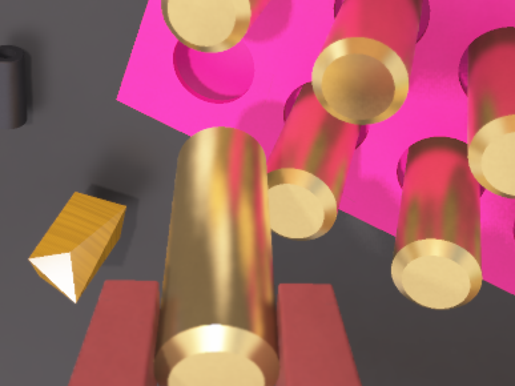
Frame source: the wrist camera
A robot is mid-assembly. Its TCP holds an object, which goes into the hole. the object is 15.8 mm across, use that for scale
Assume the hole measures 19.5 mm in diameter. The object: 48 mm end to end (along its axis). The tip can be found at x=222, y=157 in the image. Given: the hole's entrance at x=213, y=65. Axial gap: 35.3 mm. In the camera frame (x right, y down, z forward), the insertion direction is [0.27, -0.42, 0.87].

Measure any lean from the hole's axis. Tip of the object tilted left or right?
Left

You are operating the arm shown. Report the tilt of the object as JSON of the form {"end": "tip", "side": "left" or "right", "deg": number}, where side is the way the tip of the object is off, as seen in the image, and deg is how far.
{"end": "tip", "side": "left", "deg": 16}

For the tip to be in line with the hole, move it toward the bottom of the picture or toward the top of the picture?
up

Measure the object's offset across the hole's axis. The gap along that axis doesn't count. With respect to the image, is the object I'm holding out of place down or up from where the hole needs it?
down

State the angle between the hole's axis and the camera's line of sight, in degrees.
30

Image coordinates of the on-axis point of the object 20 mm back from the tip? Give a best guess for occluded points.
x=220, y=232

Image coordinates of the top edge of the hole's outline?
x=212, y=25

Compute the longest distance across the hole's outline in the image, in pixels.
86

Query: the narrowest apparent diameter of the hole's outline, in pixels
74

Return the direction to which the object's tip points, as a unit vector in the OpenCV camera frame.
[-0.01, -0.49, 0.87]

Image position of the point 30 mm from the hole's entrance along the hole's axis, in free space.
x=164, y=127

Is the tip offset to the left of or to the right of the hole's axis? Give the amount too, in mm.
13.1 mm right

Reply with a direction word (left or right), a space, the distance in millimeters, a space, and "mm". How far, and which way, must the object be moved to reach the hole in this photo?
left 13.1 mm

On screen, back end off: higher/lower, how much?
Lower, 4°

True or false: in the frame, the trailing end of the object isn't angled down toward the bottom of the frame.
False
